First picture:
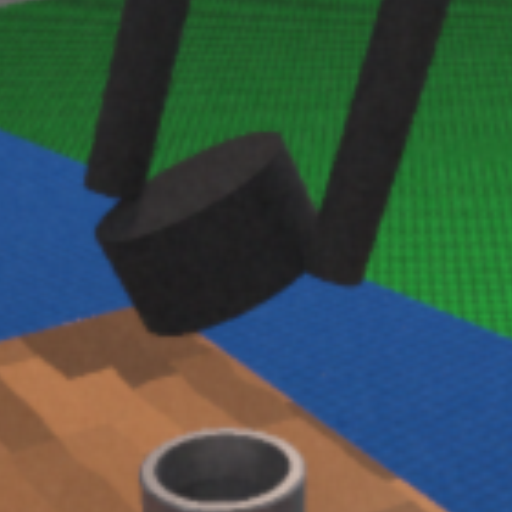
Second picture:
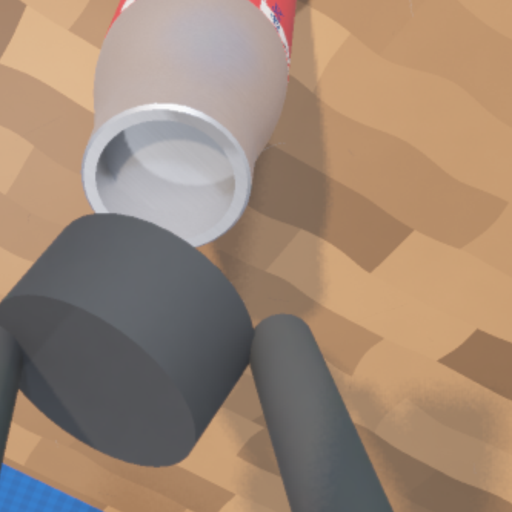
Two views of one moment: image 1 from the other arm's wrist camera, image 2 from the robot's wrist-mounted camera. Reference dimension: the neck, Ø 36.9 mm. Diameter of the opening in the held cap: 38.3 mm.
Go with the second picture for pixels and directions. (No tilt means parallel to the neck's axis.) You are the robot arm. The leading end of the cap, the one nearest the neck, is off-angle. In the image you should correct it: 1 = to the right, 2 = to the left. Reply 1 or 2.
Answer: 2

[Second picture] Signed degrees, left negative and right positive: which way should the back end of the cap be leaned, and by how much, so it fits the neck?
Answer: +20°

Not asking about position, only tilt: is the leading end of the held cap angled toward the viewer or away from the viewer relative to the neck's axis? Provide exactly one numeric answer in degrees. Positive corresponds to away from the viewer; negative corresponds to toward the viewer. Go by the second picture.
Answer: -15

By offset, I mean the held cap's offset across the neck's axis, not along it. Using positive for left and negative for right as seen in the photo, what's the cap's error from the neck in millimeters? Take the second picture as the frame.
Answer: -3.3 mm

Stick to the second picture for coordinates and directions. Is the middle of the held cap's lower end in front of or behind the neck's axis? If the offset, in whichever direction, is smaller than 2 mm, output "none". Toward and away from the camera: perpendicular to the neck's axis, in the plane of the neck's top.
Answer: In front
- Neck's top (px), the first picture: (222, 467)
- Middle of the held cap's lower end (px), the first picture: (235, 280)
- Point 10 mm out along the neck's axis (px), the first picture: (220, 427)
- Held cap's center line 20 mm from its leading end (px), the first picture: (190, 192)
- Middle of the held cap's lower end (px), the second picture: (152, 301)
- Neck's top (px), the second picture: (164, 183)
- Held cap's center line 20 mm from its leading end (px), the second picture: (93, 379)
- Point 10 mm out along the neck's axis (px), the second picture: (157, 208)
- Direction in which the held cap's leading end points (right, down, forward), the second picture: [0.55, -0.69, 0.48]
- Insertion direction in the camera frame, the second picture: [0.21, -0.65, 0.73]
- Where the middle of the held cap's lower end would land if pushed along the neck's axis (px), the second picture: (182, 174)
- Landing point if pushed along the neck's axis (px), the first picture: (242, 466)

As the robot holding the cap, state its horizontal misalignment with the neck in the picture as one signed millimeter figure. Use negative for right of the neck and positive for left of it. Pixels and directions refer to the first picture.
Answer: -4.5 mm

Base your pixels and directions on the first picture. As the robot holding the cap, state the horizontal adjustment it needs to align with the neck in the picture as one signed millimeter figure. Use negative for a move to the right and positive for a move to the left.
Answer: +4.5 mm

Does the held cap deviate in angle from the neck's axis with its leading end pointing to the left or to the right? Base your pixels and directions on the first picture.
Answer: Right

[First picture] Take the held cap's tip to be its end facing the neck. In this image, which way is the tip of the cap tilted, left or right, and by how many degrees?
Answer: Right, 24 degrees
